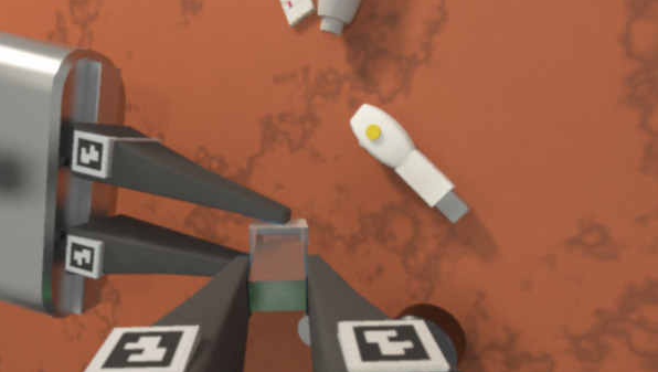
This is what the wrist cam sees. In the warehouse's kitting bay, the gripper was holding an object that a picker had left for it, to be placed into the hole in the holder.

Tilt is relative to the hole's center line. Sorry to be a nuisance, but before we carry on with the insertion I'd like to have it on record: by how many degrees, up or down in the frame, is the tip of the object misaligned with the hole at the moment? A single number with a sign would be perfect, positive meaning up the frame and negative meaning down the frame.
+8°
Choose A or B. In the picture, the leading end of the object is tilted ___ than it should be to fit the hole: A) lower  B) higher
B
